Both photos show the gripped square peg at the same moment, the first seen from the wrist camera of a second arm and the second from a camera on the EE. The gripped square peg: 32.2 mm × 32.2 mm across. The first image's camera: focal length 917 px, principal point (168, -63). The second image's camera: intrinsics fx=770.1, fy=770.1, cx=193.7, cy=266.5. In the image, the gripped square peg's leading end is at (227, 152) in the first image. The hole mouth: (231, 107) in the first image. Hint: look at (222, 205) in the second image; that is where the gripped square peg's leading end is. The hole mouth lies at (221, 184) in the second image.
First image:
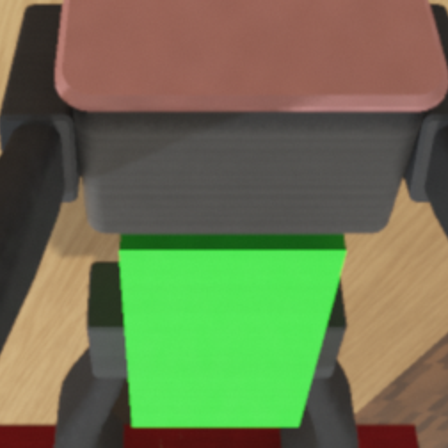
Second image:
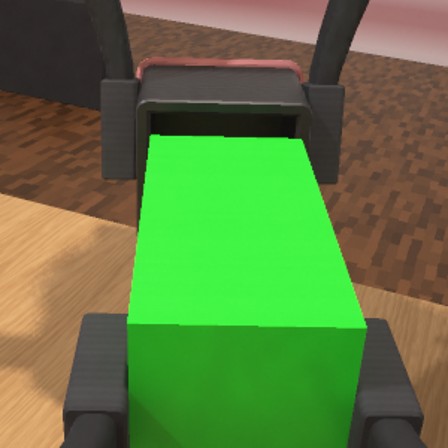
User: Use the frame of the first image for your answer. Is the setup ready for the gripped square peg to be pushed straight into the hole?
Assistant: Yes. It's lined up and straight, so guide it straight in.
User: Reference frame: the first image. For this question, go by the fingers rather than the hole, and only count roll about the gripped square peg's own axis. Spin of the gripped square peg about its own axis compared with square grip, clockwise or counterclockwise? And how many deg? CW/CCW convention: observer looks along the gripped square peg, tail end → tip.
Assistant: 0.0°
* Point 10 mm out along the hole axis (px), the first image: (228, 146)
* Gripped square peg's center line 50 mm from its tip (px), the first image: (216, 298)
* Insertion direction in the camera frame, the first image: [0.00, -0.72, -0.69]
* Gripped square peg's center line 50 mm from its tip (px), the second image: (233, 335)
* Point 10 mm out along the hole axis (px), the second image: (222, 202)
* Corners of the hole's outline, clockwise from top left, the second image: (150, 115), (297, 118), (284, 246), (151, 244)
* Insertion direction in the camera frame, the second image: [0.00, -0.50, 0.86]
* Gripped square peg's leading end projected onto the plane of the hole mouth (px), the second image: (221, 184)
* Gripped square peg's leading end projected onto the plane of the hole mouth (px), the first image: (231, 107)
